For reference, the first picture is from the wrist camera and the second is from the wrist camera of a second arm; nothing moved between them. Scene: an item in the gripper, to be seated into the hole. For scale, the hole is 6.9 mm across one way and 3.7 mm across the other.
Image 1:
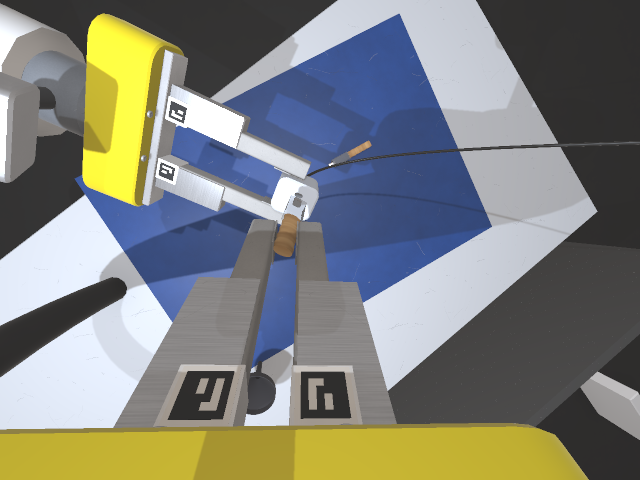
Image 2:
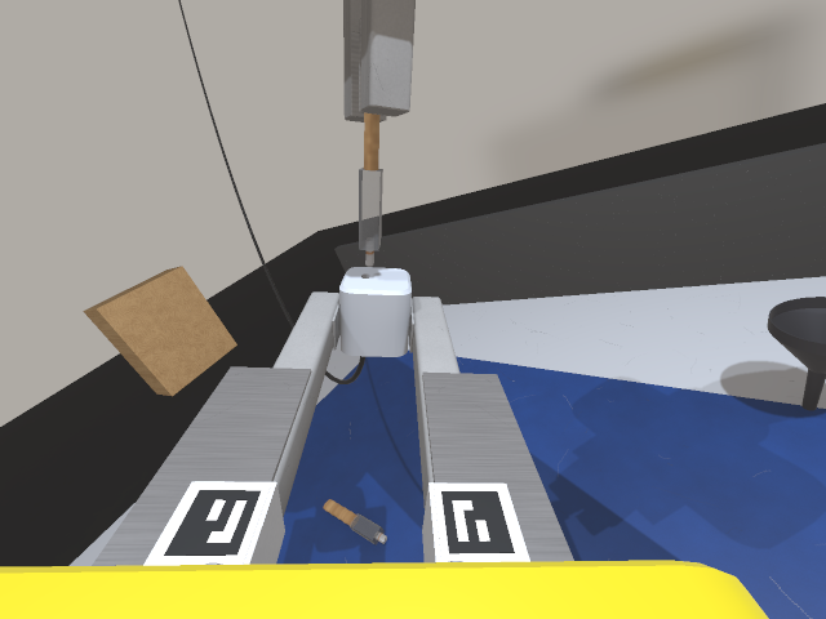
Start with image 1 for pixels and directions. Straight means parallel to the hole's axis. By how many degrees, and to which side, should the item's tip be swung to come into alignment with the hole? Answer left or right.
3 degrees, left
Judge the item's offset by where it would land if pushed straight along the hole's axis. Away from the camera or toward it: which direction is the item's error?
Away from the camera.
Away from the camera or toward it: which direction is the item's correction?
Toward the camera.
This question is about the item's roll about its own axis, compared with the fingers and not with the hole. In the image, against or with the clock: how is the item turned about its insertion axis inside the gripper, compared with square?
with the clock
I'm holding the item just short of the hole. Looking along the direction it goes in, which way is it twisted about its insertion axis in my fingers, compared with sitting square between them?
Clockwise
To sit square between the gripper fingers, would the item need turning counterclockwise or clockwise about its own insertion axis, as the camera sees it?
Counterclockwise
